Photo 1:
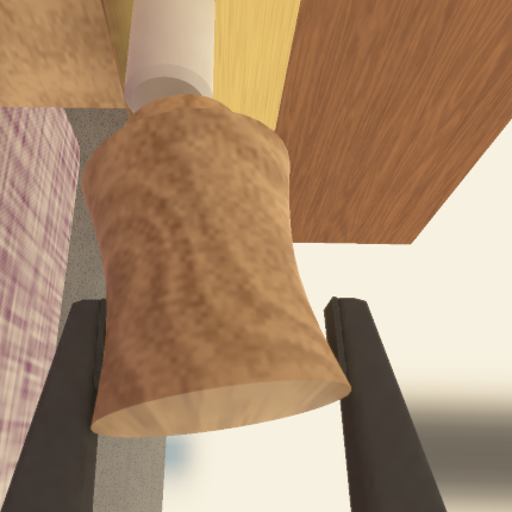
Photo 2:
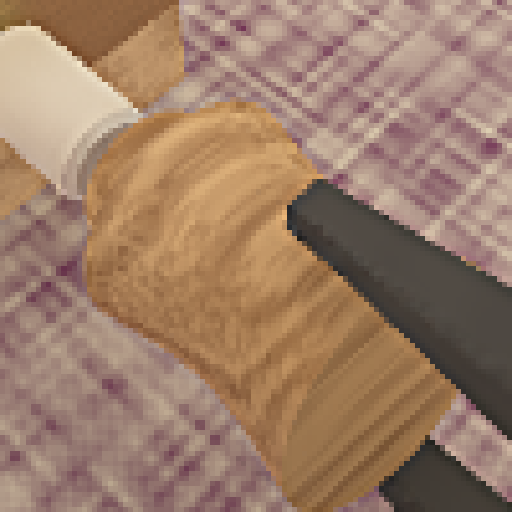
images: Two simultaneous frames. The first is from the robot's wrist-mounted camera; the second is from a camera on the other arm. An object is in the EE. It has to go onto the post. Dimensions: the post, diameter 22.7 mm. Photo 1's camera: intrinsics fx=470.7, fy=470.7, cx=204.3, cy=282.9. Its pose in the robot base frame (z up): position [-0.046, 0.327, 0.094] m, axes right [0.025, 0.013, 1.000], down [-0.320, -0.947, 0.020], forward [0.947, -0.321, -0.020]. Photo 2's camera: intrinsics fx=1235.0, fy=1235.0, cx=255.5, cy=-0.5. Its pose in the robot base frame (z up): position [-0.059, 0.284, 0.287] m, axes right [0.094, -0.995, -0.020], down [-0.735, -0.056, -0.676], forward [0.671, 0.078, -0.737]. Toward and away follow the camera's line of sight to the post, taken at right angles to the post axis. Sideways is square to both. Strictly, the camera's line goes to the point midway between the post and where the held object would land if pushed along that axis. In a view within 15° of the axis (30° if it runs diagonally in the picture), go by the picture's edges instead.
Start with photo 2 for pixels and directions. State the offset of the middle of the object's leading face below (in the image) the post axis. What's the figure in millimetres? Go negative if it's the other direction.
-2
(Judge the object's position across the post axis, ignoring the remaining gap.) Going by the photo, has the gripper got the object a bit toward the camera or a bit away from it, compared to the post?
A bit toward the camera, 3 mm.
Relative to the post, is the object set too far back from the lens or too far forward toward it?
Too far forward toward the lens, 3 mm.
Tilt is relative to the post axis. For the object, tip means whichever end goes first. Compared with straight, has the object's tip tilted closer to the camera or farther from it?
Farther from the camera.
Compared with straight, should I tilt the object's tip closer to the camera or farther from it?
Closer to the camera.
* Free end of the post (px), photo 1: (168, 104)
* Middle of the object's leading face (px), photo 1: (180, 140)
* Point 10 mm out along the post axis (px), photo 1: (165, 137)
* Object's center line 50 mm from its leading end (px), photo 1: (209, 328)
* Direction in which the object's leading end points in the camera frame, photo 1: [-0.14, -0.90, 0.41]
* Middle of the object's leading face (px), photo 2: (147, 175)
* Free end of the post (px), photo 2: (111, 160)
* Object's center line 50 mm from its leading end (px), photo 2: (320, 325)
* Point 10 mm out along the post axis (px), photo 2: (144, 189)
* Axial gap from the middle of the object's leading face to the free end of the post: 10 mm
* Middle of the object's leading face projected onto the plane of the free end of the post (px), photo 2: (113, 147)
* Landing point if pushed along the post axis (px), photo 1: (182, 107)
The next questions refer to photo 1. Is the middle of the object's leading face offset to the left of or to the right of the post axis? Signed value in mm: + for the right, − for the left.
4
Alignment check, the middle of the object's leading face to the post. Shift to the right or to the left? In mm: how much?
Left, 4 mm
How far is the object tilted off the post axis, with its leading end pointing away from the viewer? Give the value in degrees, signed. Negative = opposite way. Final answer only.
5.0
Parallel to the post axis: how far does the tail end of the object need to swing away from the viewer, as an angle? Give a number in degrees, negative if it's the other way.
5.0
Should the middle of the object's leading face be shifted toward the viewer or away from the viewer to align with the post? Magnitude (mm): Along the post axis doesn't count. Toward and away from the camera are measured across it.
Toward, 1 mm
